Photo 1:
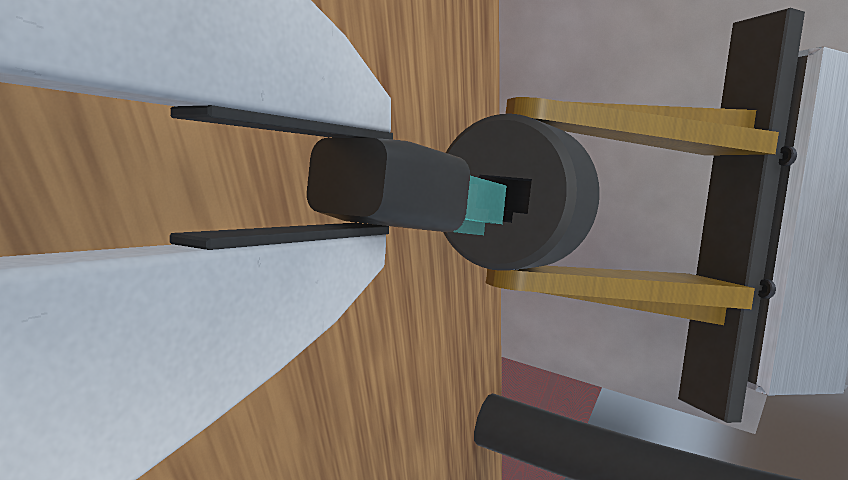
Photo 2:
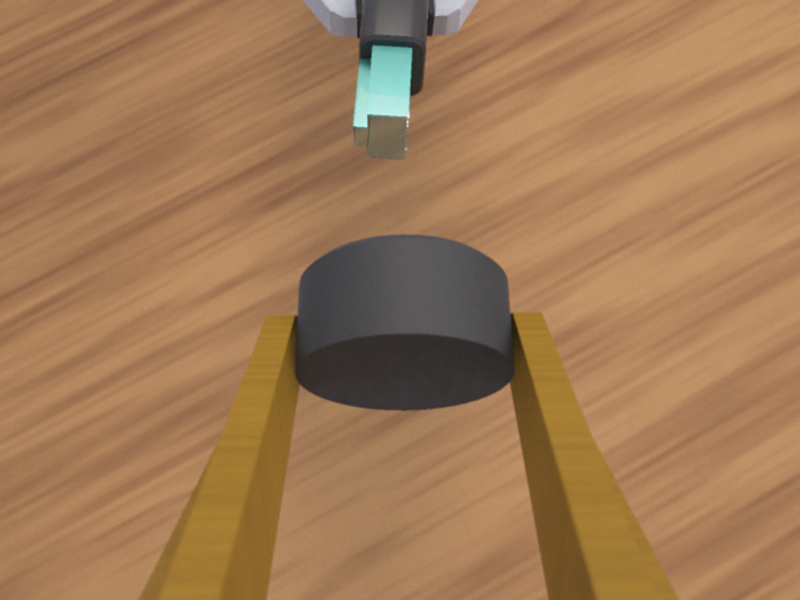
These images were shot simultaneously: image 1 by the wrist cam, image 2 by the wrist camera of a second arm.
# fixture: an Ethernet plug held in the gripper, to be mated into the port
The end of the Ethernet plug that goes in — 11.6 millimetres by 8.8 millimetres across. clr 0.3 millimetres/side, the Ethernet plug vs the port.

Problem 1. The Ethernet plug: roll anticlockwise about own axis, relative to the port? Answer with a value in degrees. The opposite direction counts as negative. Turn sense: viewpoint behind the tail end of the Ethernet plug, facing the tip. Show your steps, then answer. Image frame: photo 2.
Across its tip, its midline runs from (360, 137) to (413, 140)
Matched to the port, that would run from (360, 137) to (413, 139)
So it's rolled about 2° anticlockwise
Answer: 2

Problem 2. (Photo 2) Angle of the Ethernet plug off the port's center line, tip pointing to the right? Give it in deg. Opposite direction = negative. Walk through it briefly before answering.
Tip at (386, 138)
30 mm back along its center line: (396, 6)
If it were straight, that would be at (386, 3)
The difference has a component of 9.7 px to the right
At about 5.5 px/mm, that's 9.7 / 5.5 = 1.8 mm
Its tail end leans asin(1.8 / 30) = 3° that way, so its tip points to the left
Answer: -3

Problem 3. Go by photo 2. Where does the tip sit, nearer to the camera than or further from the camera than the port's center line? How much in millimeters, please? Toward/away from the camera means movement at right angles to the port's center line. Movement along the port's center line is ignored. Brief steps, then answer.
Photo 2: tip at (386, 138), port at (401, 277)
Photo 1: tip at (475, 203), port at (502, 193)
Let g be the gap along the axis, d the offset away from photo 2's camera, and s the offset to the right in photo 2
s ≈ -2.3 mm
In photo 2 it looks 23.1 mm out along the axis: 0.89 g - 0.45 d = 23.1
In photo 1 it looks 4.6 mm out along the axis: 0.44 g + 0.9 d + 0.02 s = 4.6
Solving: g = 22.9 mm, d = -6.0 mm
Answer: nearer, 6.0 mm

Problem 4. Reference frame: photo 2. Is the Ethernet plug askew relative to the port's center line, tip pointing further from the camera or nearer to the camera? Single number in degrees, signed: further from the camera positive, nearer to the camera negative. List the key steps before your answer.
Tip at (386, 138)
30 mm back along its center line: (396, 6)
If it were straight, that would be at (386, 3)
The difference has a component of 2.9 px further from the camera
At about 4.08 px/mm, that's 2.9 / 4.08 = 0.7 mm
Its tail end leans asin(0.7 / 30) = 1° that way, so its tip points nearer to the camera
Answer: -1

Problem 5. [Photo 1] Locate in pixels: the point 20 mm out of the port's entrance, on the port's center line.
(455, 188)

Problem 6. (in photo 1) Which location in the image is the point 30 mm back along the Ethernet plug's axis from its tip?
(366, 180)

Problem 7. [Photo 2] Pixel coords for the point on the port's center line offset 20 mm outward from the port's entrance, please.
(400, 173)

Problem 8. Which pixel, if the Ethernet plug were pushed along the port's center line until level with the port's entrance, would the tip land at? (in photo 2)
(387, 259)

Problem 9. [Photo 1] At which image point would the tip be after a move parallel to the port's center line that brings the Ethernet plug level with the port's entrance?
(527, 207)
